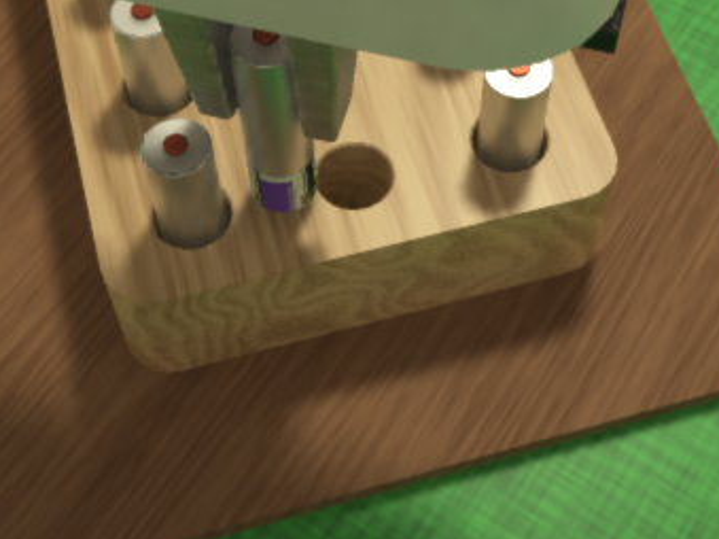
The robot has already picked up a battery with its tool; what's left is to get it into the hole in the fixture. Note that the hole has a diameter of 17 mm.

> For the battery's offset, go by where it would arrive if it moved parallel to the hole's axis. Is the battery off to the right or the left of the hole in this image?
The left

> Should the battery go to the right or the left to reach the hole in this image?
The right

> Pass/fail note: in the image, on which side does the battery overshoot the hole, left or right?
Left

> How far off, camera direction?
3 mm too close to the camera.
